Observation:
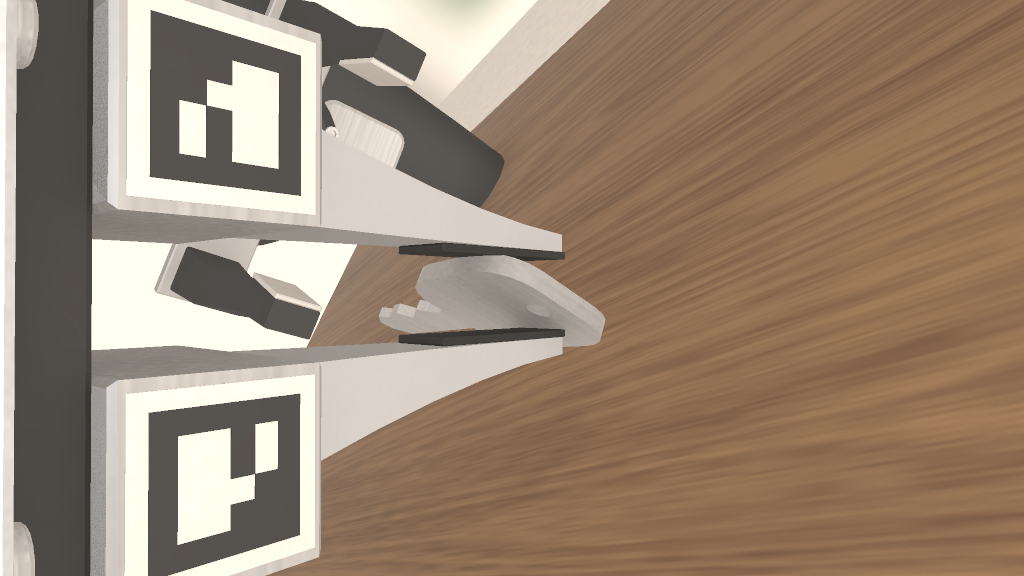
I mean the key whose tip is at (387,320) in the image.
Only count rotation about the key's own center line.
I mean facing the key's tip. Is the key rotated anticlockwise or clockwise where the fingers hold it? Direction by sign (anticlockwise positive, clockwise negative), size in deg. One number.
27
